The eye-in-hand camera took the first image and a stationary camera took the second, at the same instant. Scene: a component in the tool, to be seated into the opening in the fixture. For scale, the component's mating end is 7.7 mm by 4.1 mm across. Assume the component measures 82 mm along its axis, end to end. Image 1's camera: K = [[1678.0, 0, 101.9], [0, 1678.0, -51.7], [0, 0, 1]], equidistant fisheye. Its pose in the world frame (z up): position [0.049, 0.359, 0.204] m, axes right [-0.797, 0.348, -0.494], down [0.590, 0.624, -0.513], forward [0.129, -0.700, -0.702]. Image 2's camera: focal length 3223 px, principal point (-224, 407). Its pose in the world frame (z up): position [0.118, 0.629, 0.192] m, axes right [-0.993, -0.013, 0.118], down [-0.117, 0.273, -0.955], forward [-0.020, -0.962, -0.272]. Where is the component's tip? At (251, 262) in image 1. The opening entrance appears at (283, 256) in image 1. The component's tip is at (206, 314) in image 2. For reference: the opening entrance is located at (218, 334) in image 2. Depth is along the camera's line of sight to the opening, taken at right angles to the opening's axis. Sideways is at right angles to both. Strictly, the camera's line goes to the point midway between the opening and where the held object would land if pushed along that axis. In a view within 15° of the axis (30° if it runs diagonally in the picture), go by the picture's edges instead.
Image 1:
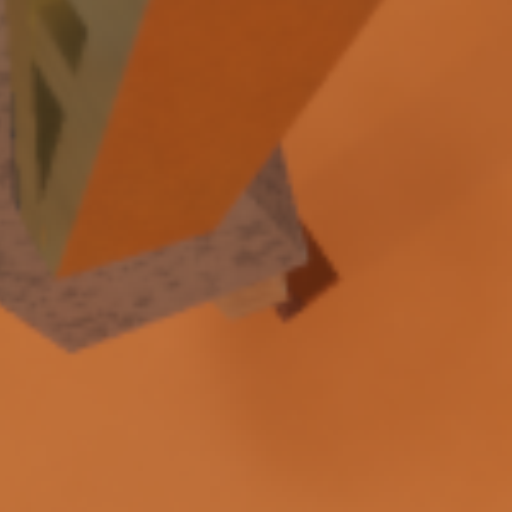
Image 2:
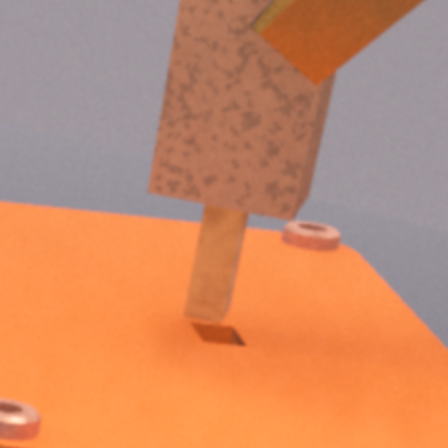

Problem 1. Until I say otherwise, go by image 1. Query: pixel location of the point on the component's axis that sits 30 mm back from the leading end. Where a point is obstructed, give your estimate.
(11, 15)
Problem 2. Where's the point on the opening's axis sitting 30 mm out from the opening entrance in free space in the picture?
(43, 38)
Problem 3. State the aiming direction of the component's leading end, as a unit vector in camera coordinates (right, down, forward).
[0.47, 0.56, 0.68]
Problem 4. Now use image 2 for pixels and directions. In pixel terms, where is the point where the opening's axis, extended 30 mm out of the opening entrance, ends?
(263, 52)
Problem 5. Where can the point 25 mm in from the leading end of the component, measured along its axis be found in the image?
(252, 80)
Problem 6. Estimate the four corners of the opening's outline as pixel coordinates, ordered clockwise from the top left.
(190, 321), (233, 326), (247, 346), (203, 342)
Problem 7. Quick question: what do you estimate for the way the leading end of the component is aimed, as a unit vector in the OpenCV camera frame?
[-0.16, 0.96, 0.24]
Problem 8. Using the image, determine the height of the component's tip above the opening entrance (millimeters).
2.0 mm
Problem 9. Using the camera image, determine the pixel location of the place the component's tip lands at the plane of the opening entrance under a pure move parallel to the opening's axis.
(203, 332)
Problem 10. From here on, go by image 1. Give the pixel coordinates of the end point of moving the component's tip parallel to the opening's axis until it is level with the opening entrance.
(264, 273)
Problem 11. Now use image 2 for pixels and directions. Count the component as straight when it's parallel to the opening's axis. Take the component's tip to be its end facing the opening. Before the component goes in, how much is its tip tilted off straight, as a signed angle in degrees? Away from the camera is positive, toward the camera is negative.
-2°
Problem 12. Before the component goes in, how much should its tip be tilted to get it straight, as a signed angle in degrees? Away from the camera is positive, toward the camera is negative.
+2°
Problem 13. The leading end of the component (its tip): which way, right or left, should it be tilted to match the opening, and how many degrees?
Right, 2°
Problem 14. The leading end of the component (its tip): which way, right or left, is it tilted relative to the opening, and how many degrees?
Left, 2°
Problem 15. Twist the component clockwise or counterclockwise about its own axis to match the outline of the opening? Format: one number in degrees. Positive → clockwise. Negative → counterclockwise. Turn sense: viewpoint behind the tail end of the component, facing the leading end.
-17
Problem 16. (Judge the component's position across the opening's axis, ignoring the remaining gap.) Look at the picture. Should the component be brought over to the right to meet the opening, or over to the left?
right
